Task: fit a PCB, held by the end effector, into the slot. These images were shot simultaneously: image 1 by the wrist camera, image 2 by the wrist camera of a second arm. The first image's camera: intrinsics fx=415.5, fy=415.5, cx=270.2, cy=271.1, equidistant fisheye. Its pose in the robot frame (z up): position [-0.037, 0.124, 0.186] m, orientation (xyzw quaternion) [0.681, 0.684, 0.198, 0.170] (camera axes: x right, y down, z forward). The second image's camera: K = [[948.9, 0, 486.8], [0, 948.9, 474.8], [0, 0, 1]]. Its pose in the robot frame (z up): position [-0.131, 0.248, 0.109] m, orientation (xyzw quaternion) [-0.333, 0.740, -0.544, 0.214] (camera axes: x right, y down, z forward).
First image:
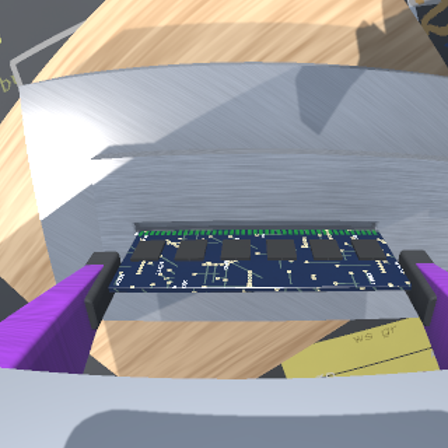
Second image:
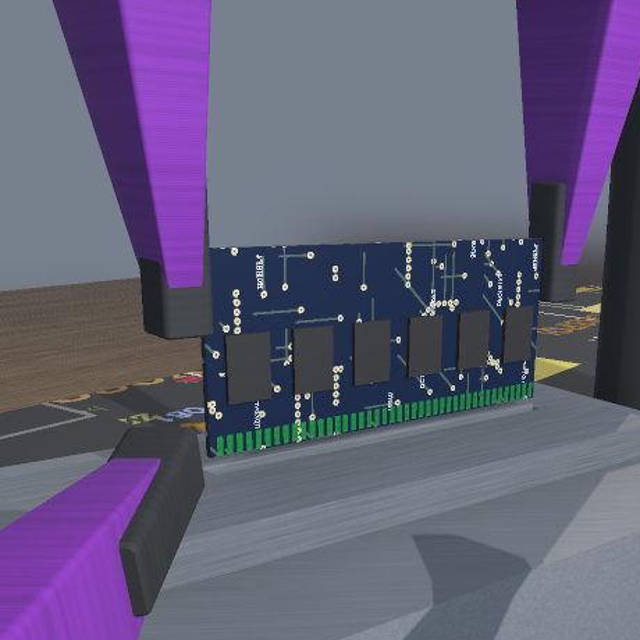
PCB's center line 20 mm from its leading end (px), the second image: (393, 330)
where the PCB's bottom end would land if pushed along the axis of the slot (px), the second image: (391, 433)
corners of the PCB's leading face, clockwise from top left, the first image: (144, 230), (372, 229), (372, 234), (145, 234)
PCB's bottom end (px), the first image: (259, 231)
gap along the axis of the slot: 2.3 mm
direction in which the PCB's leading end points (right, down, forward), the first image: [-0.04, -0.50, 0.86]
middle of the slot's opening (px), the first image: (255, 227)
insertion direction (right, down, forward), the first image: [-0.04, -0.50, 0.86]
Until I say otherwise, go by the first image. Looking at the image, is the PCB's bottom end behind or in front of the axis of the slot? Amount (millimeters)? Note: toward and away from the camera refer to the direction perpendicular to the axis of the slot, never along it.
behind, 0.6 mm
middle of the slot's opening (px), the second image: (398, 433)
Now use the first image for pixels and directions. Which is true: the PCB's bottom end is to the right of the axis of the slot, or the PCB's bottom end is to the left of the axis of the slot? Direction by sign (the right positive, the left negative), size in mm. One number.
1.3
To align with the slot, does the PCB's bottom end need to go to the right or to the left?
left
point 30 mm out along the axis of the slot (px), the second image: (400, 292)
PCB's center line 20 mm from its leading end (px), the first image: (259, 258)
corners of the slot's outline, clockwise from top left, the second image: (206, 468), (532, 403), (544, 407), (216, 473)
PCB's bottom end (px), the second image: (392, 423)
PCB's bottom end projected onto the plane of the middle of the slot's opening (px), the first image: (259, 228)
